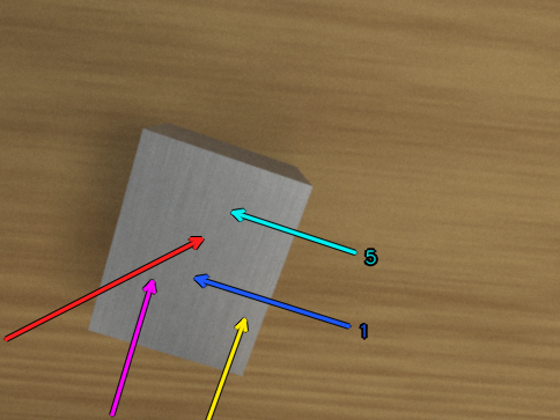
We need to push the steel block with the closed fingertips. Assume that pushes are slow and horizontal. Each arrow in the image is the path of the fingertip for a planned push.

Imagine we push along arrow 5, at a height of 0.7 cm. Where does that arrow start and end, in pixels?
From [354, 252] to [233, 212]

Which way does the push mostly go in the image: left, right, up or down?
left

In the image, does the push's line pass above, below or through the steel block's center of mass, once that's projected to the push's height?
Above it

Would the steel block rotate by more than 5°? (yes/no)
yes
